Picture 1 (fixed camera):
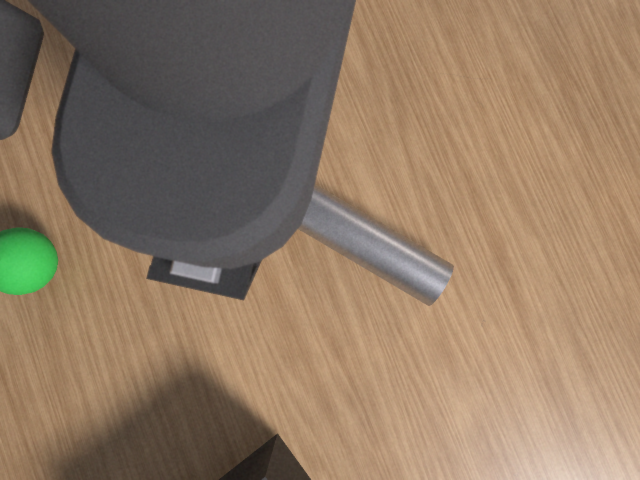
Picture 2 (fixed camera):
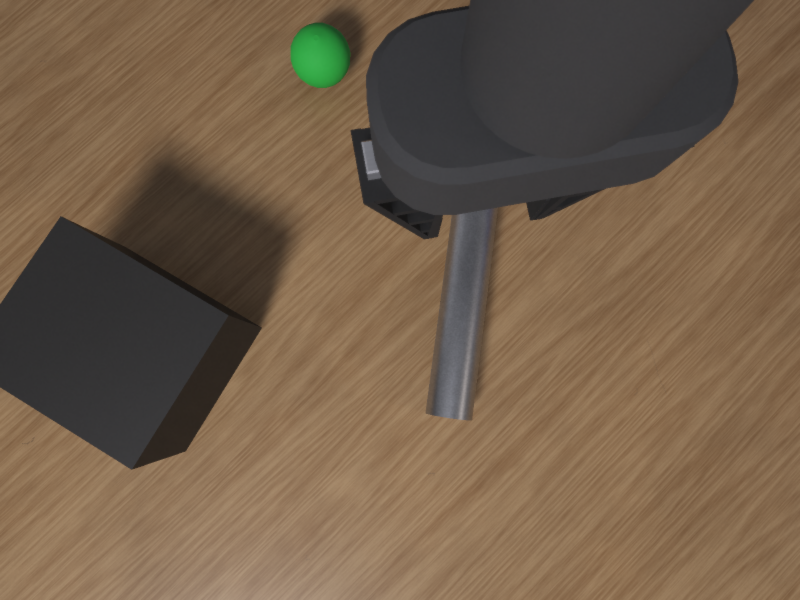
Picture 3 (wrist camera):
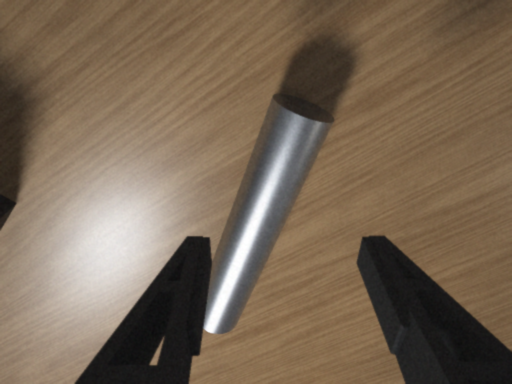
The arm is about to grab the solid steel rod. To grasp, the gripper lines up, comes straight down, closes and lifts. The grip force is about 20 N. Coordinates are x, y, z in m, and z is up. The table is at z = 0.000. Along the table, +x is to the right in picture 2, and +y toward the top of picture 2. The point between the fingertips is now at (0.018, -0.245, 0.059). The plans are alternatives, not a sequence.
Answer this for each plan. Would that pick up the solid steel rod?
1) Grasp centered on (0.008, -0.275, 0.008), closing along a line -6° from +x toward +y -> Yes
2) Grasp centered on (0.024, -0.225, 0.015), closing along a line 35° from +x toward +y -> No
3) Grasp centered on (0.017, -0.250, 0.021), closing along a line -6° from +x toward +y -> No
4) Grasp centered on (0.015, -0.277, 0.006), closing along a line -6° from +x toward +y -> Yes
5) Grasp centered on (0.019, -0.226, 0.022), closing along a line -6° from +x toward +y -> No
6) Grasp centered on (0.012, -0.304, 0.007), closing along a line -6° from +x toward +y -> Yes
